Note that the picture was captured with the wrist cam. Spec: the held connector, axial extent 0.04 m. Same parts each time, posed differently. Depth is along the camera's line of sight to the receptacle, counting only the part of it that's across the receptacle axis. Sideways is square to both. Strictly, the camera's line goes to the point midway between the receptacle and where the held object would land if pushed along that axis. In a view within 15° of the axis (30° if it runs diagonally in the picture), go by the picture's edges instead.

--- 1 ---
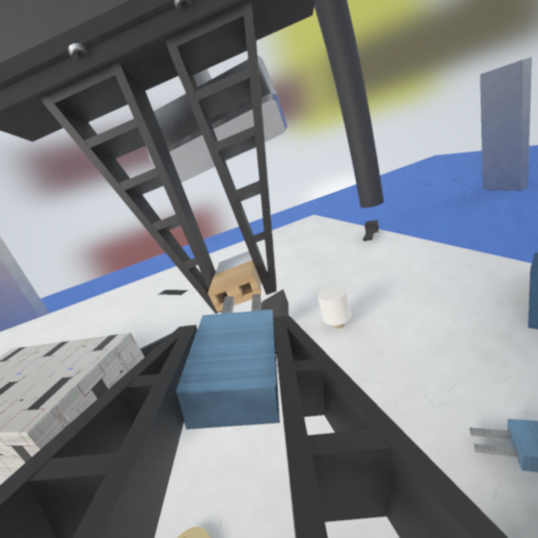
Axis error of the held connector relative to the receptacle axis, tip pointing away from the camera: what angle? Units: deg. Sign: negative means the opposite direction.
-3
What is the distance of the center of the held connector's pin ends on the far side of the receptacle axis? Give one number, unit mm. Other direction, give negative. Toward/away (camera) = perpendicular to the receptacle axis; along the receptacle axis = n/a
-1.6
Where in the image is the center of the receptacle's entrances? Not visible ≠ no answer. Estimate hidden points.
[235, 294]
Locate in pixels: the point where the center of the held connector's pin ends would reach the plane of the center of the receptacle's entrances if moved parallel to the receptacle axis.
[244, 290]

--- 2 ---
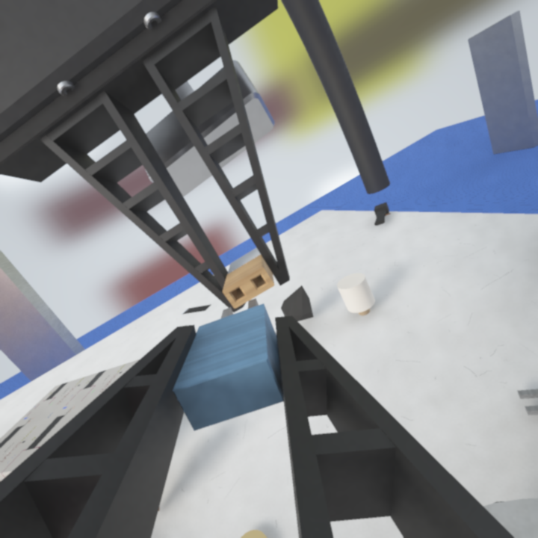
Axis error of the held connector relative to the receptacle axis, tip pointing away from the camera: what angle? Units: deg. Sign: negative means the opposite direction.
3
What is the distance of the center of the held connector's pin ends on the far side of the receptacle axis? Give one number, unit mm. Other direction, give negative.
3.2
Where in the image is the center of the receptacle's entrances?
[248, 288]
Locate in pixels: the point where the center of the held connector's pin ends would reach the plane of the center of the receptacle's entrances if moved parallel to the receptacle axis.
[242, 296]

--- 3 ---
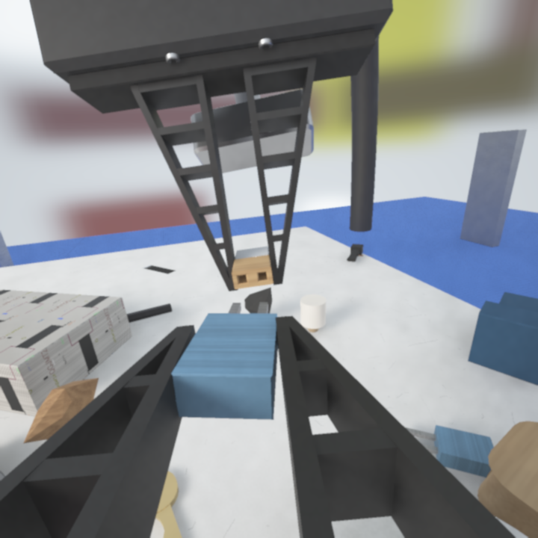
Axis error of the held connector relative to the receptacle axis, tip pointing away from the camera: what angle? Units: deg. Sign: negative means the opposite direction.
4
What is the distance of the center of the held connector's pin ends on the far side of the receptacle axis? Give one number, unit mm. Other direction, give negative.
-2.8
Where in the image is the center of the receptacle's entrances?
[252, 278]
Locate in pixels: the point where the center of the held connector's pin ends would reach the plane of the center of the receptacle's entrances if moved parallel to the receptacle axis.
[251, 271]

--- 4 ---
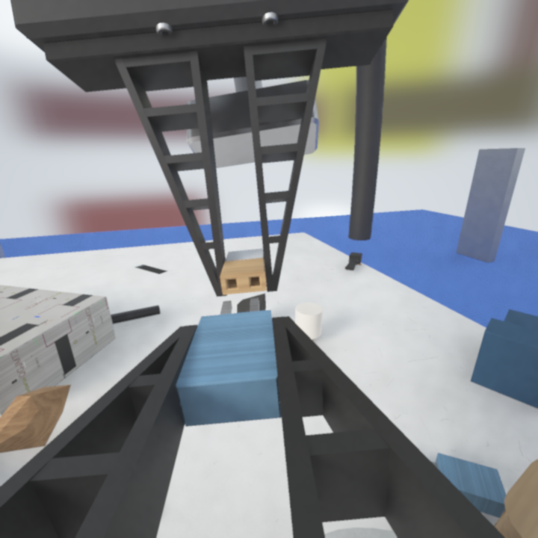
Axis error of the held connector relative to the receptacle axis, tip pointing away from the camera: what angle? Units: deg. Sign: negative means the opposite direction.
0
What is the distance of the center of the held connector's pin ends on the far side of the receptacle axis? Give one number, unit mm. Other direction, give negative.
0.0
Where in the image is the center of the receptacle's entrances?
[243, 283]
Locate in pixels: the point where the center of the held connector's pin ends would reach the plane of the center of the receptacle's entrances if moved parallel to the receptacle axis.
[243, 283]

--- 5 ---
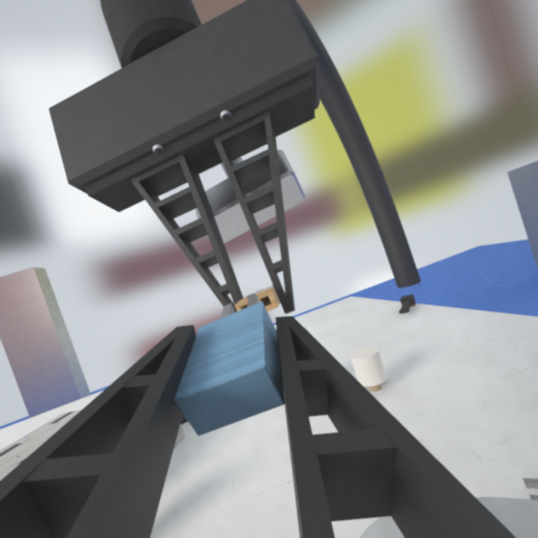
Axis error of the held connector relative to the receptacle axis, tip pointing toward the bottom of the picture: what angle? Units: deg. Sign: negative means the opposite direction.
-17
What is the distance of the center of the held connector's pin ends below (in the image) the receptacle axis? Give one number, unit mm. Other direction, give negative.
-4.6
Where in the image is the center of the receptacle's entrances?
[256, 305]
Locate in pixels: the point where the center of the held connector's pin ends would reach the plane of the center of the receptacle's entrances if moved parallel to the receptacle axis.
[253, 293]

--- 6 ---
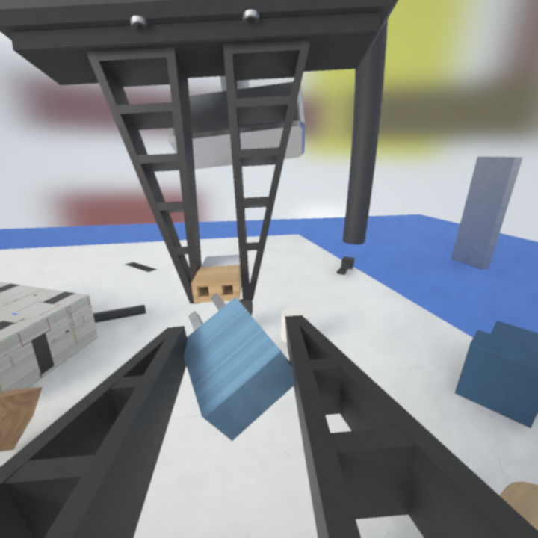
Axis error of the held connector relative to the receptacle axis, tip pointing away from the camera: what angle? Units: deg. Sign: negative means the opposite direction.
9
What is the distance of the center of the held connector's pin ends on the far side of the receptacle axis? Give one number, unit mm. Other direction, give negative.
-0.1
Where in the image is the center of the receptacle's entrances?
[216, 291]
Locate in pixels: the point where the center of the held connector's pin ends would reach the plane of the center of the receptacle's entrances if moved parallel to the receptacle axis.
[211, 289]

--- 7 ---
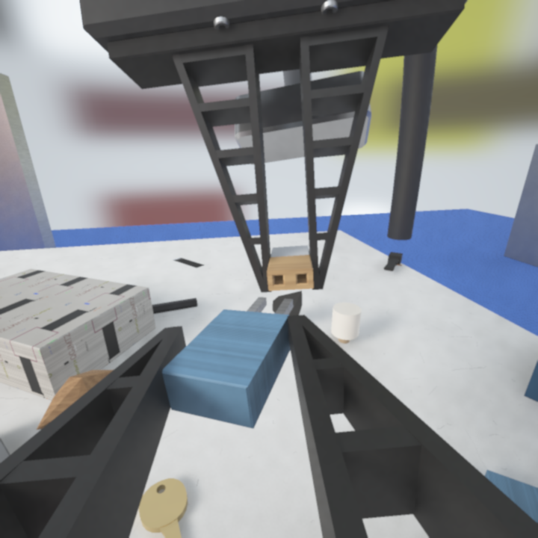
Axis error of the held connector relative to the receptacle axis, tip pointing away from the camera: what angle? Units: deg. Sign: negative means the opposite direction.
-2
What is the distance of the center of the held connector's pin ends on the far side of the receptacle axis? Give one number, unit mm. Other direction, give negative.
0.6
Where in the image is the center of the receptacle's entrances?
[290, 279]
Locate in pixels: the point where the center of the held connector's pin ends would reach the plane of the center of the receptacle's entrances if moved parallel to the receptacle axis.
[278, 280]

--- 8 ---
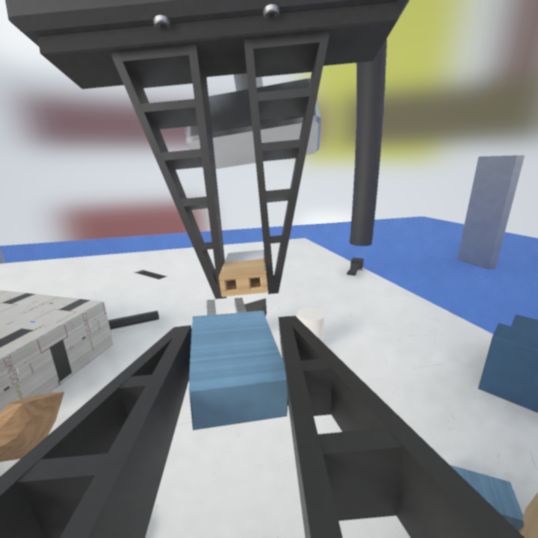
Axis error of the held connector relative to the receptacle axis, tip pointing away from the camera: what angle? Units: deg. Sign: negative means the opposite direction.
-1
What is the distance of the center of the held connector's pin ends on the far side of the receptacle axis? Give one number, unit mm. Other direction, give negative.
2.2
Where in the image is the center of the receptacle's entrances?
[243, 284]
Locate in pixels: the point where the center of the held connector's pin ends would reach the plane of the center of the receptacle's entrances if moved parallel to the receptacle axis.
[228, 287]
